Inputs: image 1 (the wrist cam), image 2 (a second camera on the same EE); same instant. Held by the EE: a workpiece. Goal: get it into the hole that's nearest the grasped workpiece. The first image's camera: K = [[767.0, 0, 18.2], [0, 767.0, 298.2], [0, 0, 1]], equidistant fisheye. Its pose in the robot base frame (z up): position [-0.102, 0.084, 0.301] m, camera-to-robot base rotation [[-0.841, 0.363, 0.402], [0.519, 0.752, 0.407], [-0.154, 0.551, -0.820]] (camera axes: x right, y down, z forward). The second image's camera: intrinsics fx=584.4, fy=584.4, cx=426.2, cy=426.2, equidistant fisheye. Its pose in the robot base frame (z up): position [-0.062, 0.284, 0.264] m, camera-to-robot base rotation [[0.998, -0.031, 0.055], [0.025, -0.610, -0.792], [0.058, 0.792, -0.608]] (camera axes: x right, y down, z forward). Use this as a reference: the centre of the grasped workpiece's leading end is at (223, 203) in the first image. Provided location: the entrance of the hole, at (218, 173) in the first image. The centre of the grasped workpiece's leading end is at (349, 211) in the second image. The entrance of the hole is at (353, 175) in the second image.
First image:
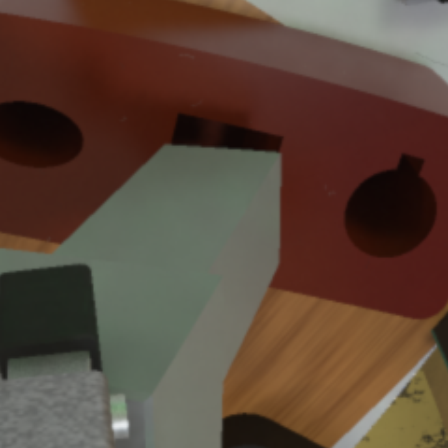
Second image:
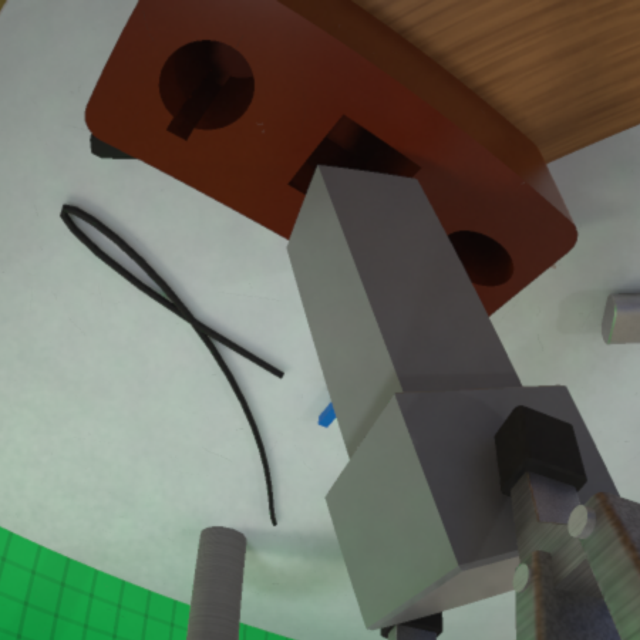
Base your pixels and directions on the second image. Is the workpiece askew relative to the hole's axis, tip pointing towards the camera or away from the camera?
towards
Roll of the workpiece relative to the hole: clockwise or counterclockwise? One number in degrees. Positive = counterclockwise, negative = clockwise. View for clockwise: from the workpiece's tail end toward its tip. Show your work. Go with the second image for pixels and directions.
Across its tip, its midline runs from (302, 207) to (393, 216)
Matched to the hole, that would run from (309, 195) to (386, 226)
So it's rolled about 17° counterclockwise
So: 17
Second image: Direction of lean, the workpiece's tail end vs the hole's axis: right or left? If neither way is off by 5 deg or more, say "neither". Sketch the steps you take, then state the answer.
Tip at (349, 211)
50 mm back along its center line: (395, 327)
If it were straight, that would be at (342, 310)
The difference has a component of 56.0 px right
At about 3.7 px/mm, that's 56.0 / 3.7 = 15.1 mm
Its tail end leans asin(15.1 / 50) = 18° that way, so its tip points left
So: right
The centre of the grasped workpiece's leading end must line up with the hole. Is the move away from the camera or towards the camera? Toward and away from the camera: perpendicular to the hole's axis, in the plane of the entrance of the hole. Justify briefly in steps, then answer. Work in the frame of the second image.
The second image: tip at (349, 211), hole at (353, 175)
The first image: tip at (223, 203), hole at (218, 173)
Let g be the gap along the axis, d the offset away from the second image's camera, and s the offset to the right in the second image
s ≈ -0.3 mm
In the second image it looks 12.1 mm out along the axis: 0.47 g + 0.88 d = 12.1
In the first image it looks 8.8 mm out along the axis: 0.41 g - 0.9 d + 0.13 s = 8.8
Solving: g = 23.8 mm, d = 1.0 mm
So: towards
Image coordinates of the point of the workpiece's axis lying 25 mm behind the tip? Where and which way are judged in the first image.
(199, 238)
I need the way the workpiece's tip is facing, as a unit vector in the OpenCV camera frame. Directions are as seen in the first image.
[0.48, -0.48, 0.74]
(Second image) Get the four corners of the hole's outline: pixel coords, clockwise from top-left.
(343, 114), (421, 167), (363, 230), (287, 184)
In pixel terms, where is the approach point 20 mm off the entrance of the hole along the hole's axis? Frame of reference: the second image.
(351, 202)
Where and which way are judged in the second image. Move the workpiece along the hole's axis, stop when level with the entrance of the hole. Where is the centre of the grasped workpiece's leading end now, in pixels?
(352, 177)
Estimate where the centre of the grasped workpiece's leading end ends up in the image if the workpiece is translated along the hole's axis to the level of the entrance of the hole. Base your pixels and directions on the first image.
(217, 170)
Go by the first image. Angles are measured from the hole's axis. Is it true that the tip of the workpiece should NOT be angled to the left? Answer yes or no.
no
